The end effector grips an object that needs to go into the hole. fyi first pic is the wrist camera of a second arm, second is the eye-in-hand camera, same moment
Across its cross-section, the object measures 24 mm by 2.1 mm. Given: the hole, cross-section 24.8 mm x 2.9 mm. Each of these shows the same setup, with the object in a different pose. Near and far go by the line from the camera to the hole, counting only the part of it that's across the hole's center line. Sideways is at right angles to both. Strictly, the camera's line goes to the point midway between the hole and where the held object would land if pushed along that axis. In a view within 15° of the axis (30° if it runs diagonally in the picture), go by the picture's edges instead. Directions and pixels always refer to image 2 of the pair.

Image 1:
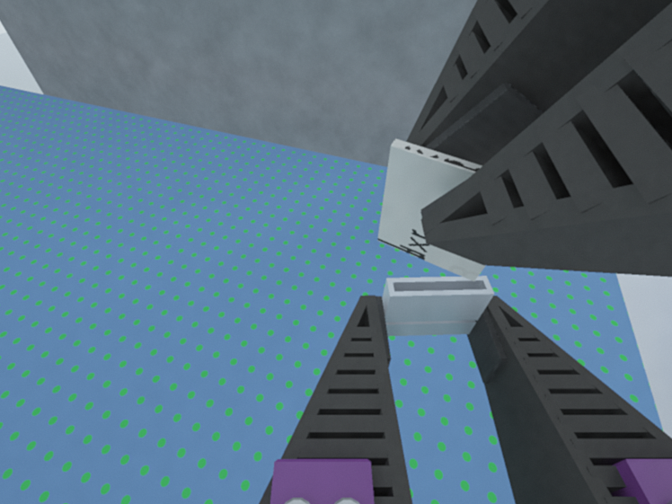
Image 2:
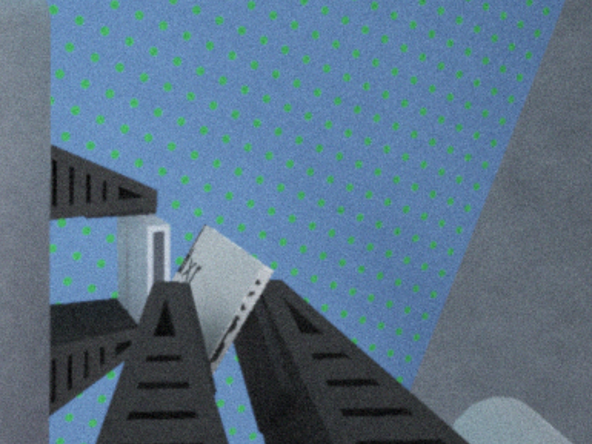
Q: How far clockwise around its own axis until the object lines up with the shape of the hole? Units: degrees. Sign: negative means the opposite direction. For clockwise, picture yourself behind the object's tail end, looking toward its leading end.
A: -30.8
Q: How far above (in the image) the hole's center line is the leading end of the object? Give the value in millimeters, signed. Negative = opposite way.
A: 4.8
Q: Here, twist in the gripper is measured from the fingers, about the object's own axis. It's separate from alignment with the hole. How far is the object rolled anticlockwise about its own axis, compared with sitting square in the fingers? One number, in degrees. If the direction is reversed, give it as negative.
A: -29.7
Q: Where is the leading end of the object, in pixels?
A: [181, 272]

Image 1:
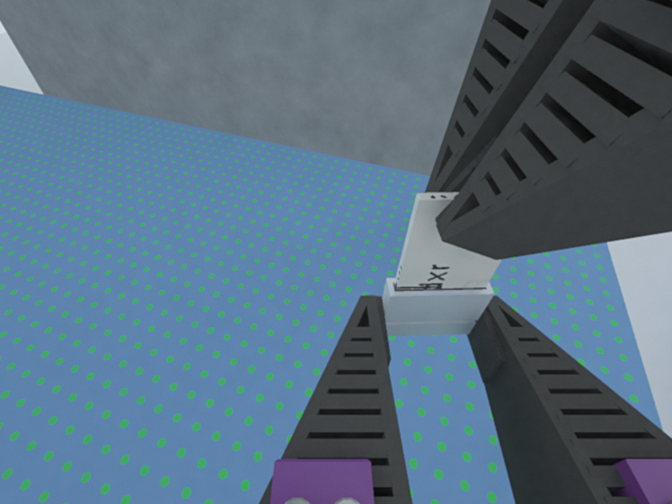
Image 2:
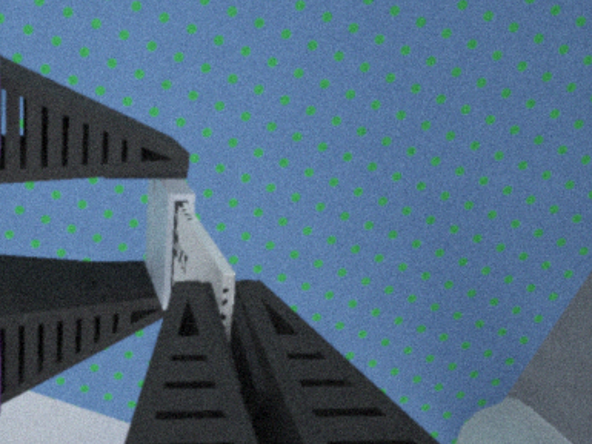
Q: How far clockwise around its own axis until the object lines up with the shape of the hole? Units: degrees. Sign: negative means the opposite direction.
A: 0.0
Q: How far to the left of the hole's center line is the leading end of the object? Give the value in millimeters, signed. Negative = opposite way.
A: 0.0
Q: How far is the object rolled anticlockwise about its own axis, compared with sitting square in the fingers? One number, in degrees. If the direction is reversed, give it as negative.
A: 0.0
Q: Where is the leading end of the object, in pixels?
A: [178, 253]

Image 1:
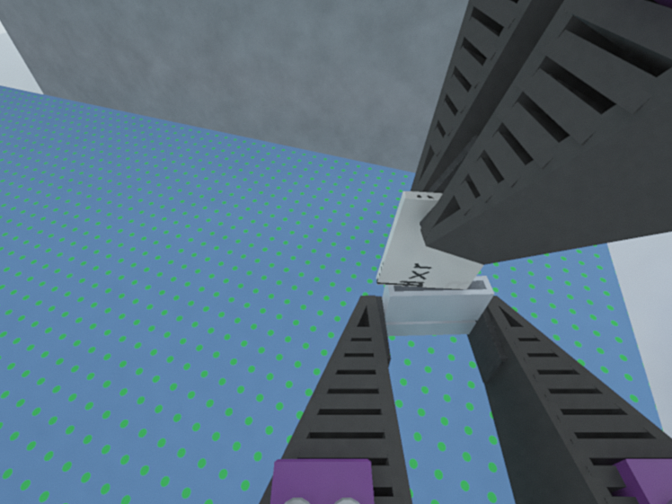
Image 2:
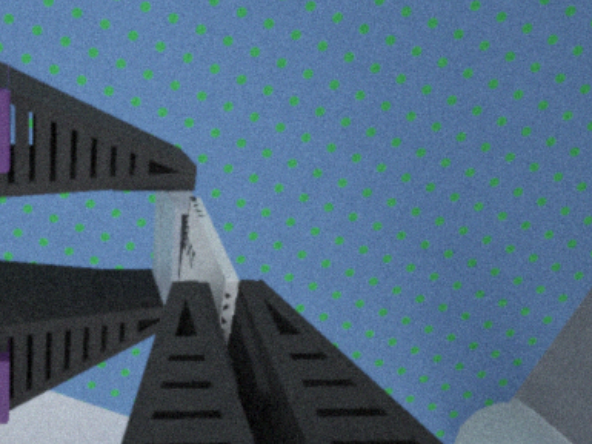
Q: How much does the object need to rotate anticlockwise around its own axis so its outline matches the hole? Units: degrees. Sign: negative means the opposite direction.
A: 2.8
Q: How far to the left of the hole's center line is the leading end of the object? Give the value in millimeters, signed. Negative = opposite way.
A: -2.4
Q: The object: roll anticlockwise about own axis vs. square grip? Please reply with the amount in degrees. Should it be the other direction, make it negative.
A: -2.7
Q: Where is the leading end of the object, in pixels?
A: [188, 246]

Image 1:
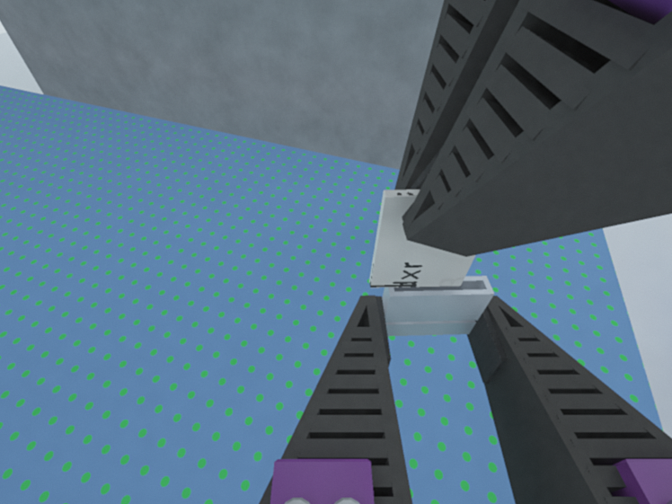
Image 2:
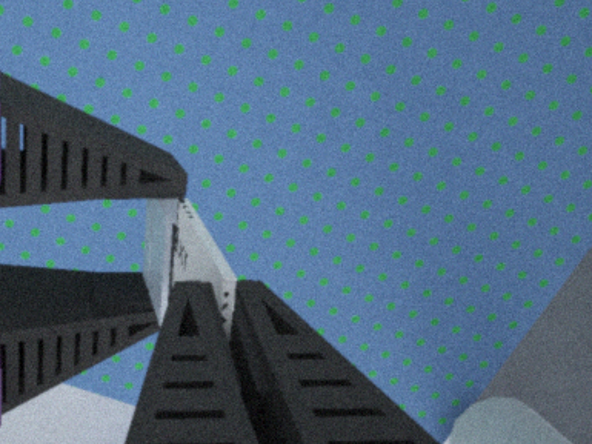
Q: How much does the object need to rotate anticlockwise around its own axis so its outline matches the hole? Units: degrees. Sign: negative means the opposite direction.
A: 0.0
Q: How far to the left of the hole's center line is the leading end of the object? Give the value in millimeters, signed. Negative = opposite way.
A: -3.0
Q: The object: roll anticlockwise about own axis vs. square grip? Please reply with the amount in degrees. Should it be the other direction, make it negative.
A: 0.0
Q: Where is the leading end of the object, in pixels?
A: [179, 248]

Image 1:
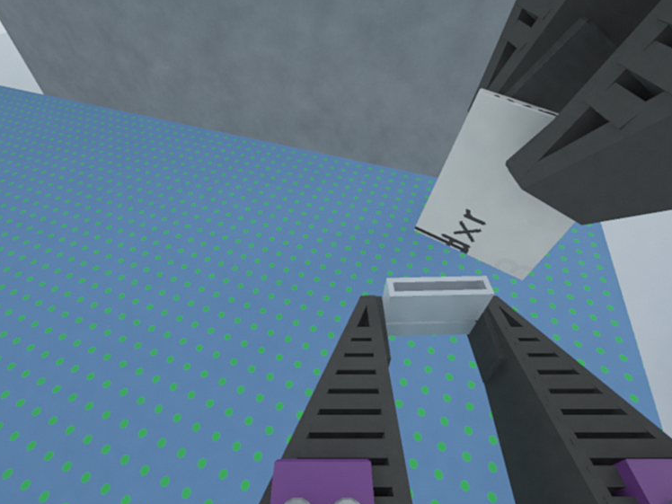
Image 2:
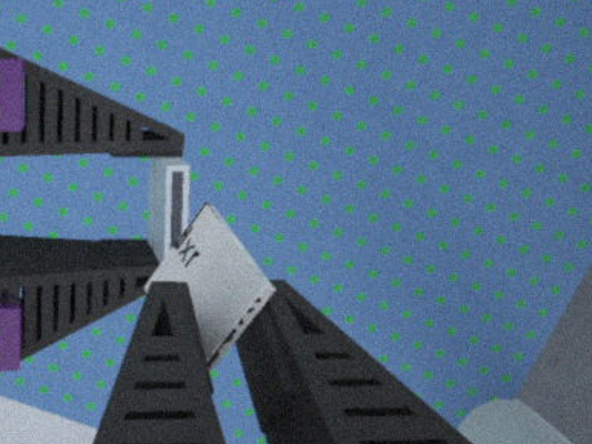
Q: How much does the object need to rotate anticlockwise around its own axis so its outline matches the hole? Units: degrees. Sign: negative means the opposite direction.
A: 30.4
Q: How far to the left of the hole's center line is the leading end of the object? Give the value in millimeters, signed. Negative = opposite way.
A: 4.5
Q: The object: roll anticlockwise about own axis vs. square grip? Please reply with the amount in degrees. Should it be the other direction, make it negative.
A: -30.5
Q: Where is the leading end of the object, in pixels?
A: [177, 246]

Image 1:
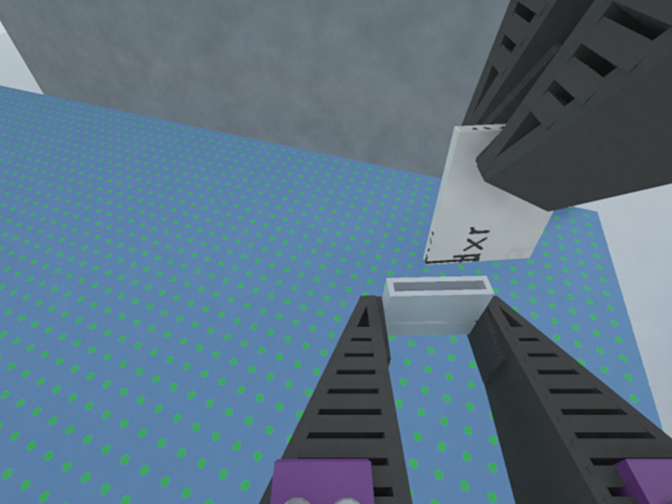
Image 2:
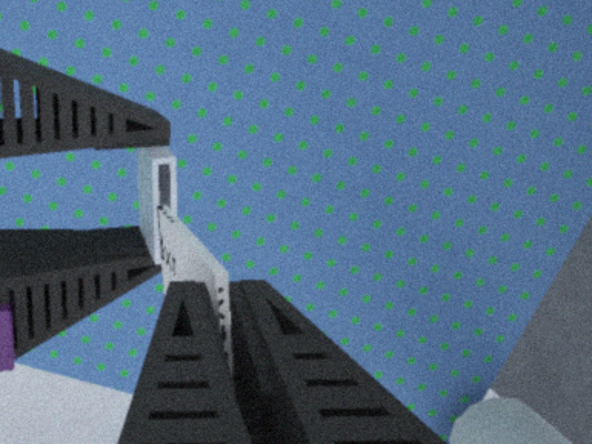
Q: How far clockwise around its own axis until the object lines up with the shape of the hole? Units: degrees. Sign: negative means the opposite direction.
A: 3.0
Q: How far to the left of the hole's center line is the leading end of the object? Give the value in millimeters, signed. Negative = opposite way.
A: 4.7
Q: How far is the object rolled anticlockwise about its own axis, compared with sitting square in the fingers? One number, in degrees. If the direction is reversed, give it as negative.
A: 6.7
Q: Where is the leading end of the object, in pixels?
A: [165, 256]
